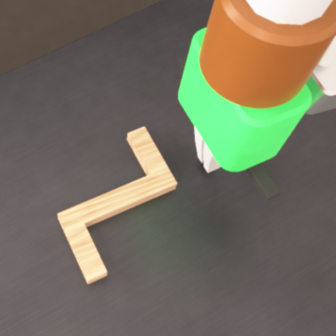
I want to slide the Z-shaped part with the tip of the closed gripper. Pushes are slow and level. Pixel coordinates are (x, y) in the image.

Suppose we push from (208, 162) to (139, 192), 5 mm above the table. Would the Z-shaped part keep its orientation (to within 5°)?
Yes.
